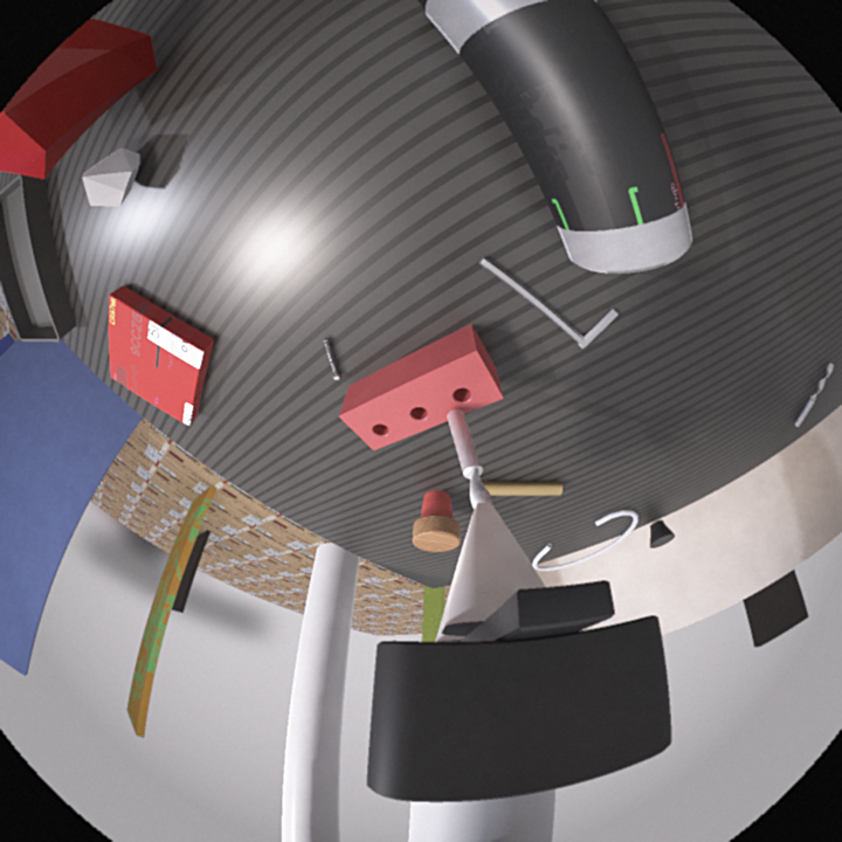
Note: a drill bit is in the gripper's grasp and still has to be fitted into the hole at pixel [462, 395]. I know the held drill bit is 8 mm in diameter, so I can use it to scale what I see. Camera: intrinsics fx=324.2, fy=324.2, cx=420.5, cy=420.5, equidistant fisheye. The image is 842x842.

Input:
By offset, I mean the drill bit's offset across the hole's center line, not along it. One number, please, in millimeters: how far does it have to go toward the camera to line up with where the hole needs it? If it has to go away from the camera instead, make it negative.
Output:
+9.3 mm

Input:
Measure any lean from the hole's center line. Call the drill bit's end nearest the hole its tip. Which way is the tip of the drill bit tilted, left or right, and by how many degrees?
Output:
Left, 10 degrees

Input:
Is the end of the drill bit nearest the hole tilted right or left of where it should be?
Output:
left

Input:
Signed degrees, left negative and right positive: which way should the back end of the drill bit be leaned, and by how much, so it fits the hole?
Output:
-10°

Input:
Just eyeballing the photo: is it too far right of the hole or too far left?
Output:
It's too far left.

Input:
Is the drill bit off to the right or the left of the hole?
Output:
It's off to the left.
